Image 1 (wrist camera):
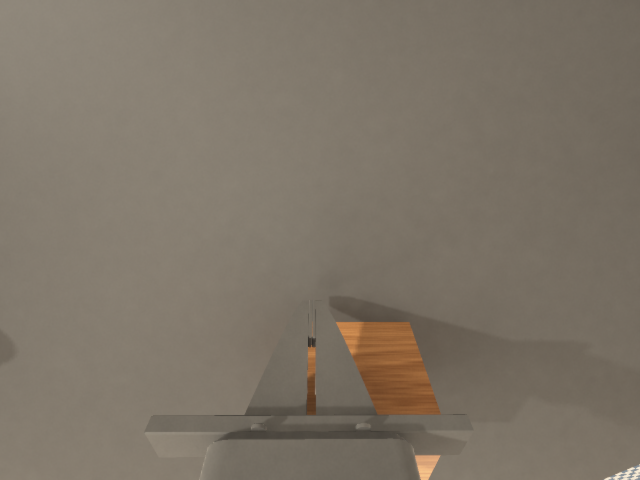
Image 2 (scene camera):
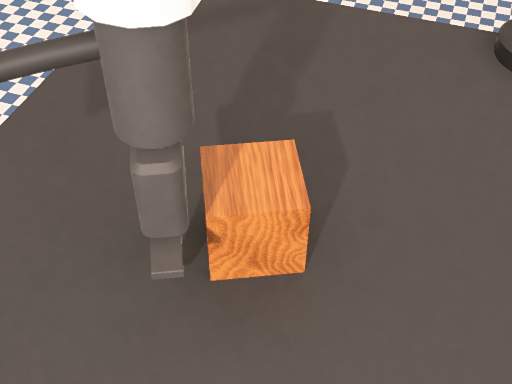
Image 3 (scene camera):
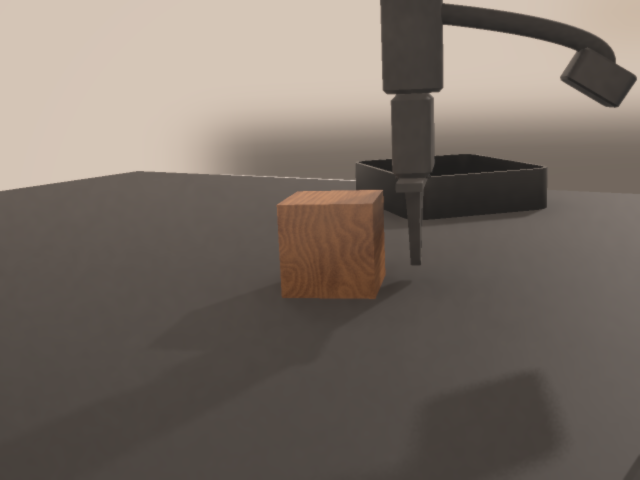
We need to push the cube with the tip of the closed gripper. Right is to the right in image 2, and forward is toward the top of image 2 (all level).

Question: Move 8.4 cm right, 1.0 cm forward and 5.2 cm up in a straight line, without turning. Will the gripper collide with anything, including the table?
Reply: Yes.
